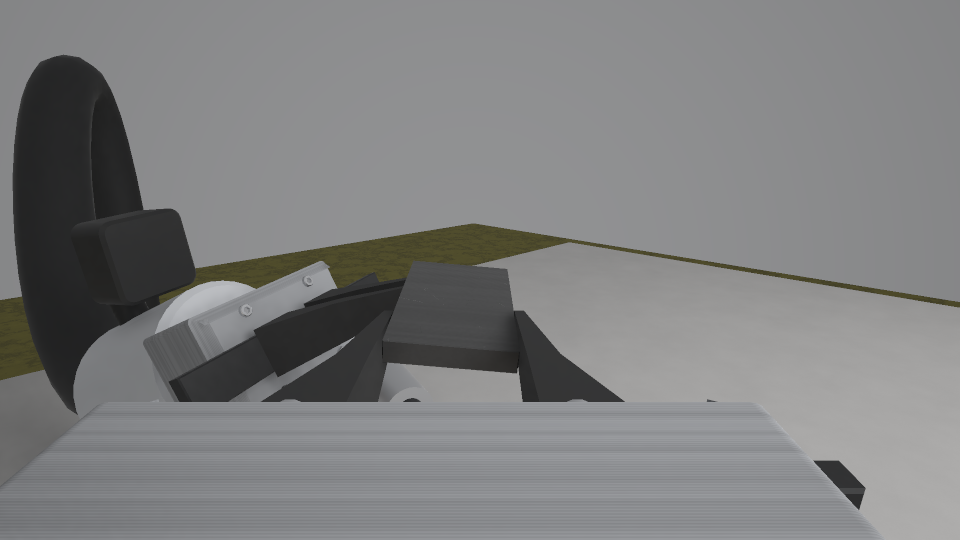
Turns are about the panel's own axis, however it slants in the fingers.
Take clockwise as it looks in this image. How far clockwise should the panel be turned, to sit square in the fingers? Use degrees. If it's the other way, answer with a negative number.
-5
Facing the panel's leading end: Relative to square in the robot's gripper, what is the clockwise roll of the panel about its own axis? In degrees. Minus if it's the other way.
-5
